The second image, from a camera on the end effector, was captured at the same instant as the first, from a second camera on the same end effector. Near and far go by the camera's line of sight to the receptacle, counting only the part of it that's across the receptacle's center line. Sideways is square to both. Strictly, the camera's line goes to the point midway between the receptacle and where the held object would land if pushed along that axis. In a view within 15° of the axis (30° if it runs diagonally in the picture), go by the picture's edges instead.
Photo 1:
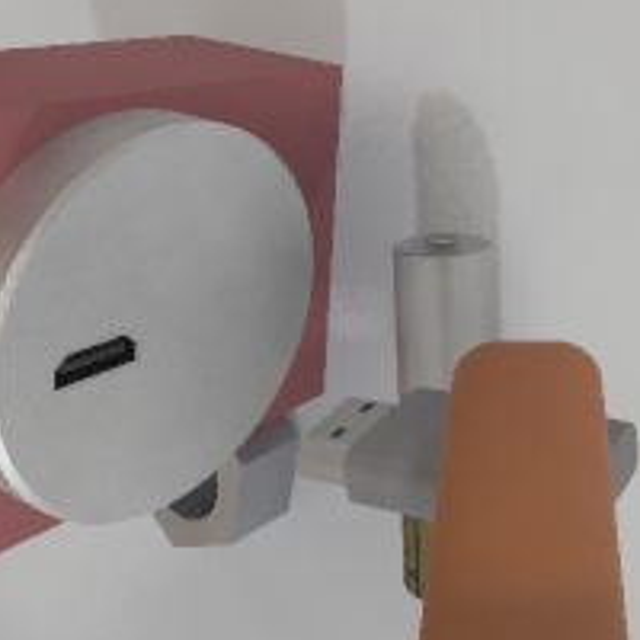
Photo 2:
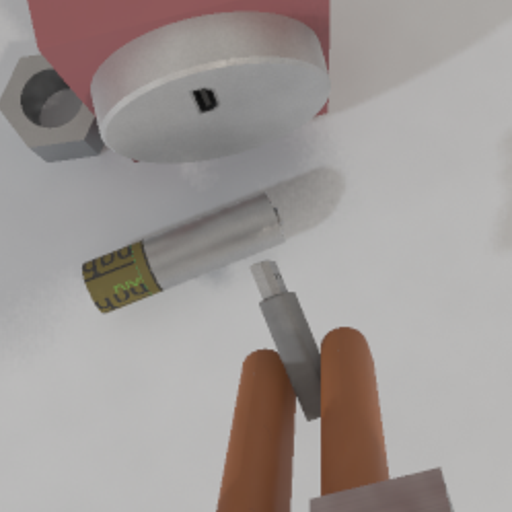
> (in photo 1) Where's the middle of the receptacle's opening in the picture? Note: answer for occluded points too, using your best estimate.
[96, 359]

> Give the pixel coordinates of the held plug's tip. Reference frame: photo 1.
[328, 430]

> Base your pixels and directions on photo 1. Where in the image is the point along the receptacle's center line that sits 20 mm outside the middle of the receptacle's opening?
[189, 399]

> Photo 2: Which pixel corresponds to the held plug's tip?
[263, 263]

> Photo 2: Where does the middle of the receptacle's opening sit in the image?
[206, 99]

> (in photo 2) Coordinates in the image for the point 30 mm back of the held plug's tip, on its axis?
[309, 375]

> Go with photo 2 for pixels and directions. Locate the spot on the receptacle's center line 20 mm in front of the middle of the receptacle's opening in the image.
[224, 171]

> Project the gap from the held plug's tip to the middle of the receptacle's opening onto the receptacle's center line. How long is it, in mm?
45.6 mm

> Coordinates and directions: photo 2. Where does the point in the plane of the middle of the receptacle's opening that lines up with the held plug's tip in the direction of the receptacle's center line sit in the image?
[220, 96]

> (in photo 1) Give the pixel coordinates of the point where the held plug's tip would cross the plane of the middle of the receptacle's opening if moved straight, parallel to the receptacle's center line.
[97, 335]

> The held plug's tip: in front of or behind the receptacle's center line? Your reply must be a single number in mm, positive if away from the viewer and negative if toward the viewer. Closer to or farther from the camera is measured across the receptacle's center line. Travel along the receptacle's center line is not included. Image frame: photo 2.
-0.2

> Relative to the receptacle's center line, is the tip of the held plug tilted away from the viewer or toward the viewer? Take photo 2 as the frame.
Toward

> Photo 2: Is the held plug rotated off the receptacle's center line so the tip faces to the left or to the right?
Left

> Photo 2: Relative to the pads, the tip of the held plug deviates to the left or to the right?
Left

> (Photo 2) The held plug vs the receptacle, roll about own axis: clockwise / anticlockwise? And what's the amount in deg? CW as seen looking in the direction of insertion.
Anticlockwise, 9°

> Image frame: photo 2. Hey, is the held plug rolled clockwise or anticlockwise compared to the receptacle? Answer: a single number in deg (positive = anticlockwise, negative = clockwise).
9

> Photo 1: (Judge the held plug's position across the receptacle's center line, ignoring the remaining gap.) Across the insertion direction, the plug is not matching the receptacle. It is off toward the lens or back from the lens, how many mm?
Toward the lens, 2.2 mm.

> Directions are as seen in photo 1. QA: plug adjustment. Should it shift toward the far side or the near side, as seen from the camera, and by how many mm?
Far side, 2.2 mm

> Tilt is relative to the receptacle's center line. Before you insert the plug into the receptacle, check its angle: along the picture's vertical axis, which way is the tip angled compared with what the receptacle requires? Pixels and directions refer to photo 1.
Down

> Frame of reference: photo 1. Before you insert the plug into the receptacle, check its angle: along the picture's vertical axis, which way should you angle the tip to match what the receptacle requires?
Up
